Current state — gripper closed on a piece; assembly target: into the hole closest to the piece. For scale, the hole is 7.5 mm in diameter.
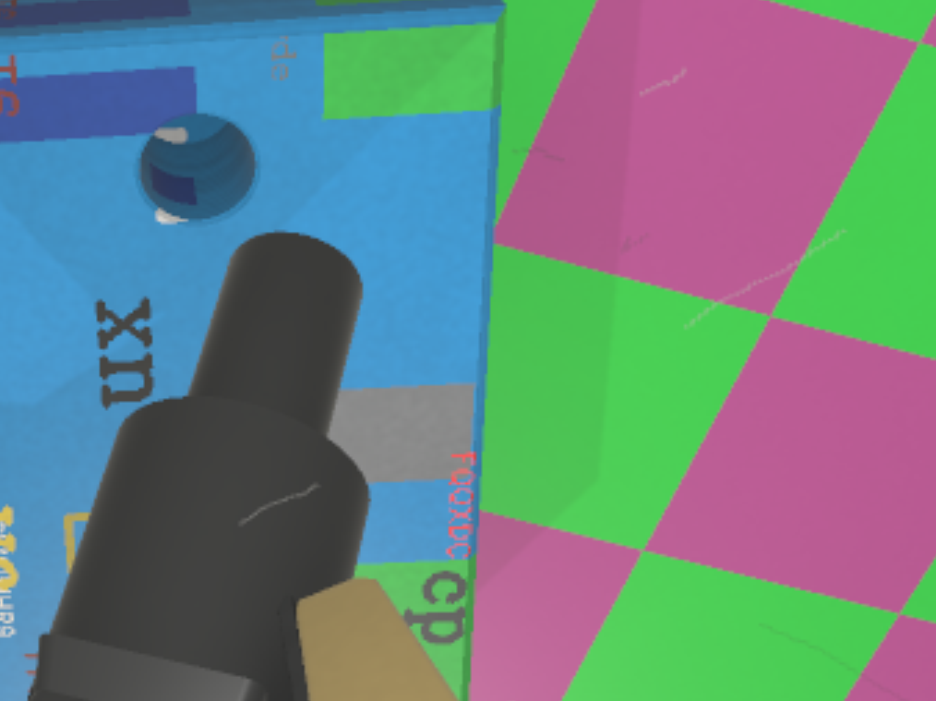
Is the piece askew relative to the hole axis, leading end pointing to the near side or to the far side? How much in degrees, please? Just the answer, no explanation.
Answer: 20° to the near side
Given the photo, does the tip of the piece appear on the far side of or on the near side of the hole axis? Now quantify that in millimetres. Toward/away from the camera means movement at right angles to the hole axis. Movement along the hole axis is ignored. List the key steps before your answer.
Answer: Leading end at (296, 274), hole at (197, 169)
Gap along the axis ≈ 19.0 mm
Pushed straight in, it lands at (260, 136)
Its miss has a component of 19.1 px to the near side
Scale that way ≈ 14.21 px/mm
Offset = 19.1 / 14.21 = 1.3 mm
=> 1.3 mm to the near side
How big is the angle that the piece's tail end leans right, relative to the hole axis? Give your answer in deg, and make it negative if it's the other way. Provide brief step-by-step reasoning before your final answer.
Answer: Leading end at (296, 274)
20 mm back along its center line: (205, 597)
If it were straight, that would be at (352, 489)
The difference has a component of 168.1 px left
At about 22.32 px/mm, that's 168.1 / 22.32 = 7.5 mm
Its tail end leans asin(7.5 / 20) = 22° that way, so its leading end points right
=> -22
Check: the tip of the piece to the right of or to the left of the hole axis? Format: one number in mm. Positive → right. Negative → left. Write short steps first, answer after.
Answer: Leading end at (296, 274), hole at (197, 169)
Gap along the axis ≈ 19.0 mm
Pushed straight in, it lands at (260, 136)
Its miss has a component of 68.4 px right
Scale that way ≈ 15.72 px/mm
Offset = 68.4 / 15.72 = 4.4 mm
=> 4.4
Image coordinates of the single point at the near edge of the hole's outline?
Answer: (186, 117)
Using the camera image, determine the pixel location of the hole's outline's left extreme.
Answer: (140, 181)
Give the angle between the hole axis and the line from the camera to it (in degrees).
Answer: 25
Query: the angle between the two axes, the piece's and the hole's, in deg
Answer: 30
